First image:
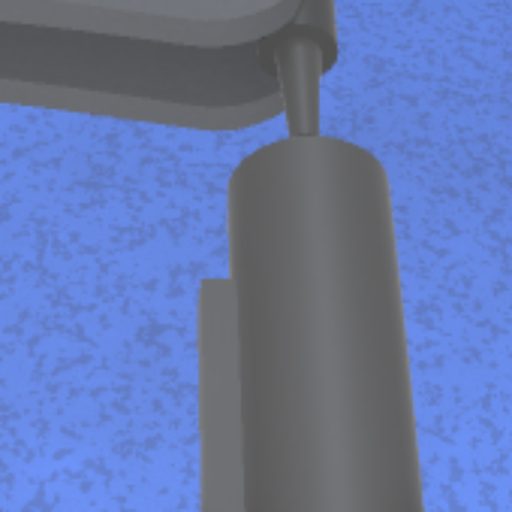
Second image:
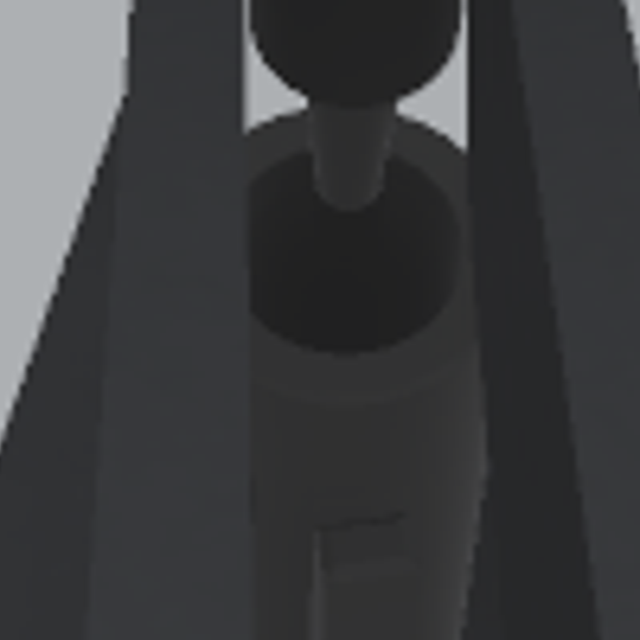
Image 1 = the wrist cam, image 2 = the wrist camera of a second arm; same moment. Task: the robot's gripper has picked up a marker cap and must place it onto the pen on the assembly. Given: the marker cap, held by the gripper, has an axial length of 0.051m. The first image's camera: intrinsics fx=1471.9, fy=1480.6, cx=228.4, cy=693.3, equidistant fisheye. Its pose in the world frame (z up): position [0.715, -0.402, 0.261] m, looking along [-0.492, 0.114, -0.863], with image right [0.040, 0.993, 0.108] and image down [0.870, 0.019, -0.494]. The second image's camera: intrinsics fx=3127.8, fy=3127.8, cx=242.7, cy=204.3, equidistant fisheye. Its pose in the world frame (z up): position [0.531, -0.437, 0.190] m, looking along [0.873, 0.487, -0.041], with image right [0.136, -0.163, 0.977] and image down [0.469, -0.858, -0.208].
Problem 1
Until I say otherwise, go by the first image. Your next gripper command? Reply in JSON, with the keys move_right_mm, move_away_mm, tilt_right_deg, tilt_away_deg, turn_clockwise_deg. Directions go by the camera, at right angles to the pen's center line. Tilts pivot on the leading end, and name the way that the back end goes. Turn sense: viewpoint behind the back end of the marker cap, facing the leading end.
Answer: {"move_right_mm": 0.0, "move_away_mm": -0.1, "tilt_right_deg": 0, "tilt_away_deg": 0, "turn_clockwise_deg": 0}
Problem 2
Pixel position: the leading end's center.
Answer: [307, 188]
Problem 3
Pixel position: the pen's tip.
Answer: [304, 144]
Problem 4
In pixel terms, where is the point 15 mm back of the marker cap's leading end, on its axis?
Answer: [319, 348]
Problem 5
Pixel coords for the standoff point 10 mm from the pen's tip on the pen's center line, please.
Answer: [312, 242]
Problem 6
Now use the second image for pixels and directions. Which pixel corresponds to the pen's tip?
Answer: [348, 182]
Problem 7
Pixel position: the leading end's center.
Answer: [344, 247]
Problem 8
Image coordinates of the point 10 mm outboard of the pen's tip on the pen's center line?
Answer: [342, 316]
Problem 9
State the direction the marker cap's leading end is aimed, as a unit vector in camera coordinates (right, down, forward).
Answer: [-0.01, -0.49, -0.87]
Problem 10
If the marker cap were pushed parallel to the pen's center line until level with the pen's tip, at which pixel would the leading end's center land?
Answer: [346, 183]
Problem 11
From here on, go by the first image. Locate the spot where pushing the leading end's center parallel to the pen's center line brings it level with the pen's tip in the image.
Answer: [304, 144]
